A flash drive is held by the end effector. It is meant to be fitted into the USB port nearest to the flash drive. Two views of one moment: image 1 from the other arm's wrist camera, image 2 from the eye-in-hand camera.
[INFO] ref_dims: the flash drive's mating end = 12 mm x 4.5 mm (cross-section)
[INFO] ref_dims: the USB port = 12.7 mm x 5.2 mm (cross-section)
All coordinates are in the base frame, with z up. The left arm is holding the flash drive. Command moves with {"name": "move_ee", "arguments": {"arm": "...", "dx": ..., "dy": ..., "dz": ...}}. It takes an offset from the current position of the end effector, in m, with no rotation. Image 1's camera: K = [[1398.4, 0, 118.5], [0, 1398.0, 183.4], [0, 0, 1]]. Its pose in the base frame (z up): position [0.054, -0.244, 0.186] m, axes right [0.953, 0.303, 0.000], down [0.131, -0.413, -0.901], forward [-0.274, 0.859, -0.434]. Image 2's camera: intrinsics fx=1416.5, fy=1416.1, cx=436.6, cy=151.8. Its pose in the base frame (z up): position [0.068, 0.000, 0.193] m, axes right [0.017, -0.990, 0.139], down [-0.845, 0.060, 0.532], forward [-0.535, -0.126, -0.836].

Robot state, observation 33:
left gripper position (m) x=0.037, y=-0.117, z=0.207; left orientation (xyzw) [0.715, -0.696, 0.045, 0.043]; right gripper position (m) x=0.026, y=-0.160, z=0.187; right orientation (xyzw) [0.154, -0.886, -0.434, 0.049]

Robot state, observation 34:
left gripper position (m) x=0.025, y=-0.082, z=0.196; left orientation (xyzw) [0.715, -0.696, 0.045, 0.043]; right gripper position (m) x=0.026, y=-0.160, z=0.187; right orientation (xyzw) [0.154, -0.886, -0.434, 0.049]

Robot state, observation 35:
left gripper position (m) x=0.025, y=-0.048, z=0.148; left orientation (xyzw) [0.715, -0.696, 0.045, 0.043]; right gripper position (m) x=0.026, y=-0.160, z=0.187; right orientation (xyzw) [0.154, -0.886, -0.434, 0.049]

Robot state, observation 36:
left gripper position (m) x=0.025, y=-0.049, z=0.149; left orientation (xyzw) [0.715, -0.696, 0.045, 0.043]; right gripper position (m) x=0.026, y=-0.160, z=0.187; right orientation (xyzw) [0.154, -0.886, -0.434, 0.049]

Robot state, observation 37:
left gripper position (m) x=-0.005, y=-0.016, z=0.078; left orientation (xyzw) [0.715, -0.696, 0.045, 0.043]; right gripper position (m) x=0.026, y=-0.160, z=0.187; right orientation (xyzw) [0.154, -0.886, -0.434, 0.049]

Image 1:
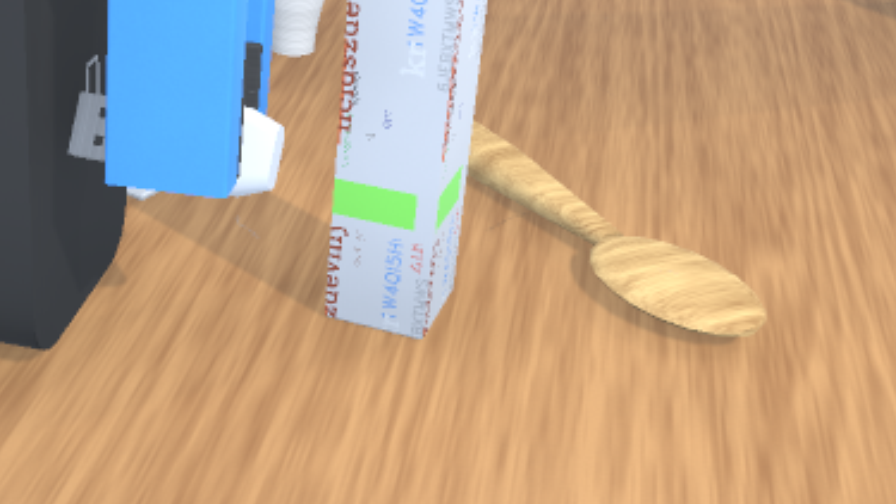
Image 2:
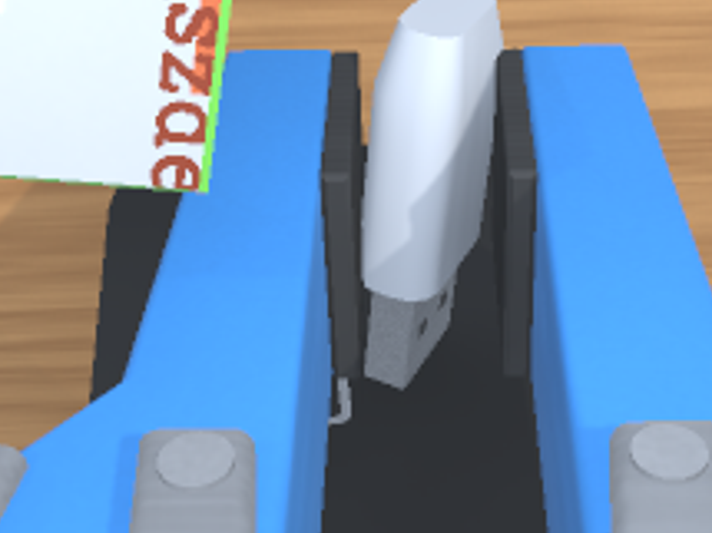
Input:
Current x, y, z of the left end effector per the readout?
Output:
x=-0.005, y=-0.016, z=0.078
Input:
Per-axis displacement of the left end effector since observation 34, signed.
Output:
x=-0.030, y=0.066, z=-0.118
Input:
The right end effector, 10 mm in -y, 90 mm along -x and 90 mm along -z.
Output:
{"name": "move_ee", "arguments": {"arm": "right", "dx": -0.090, "dy": -0.010, "dz": -0.090}}
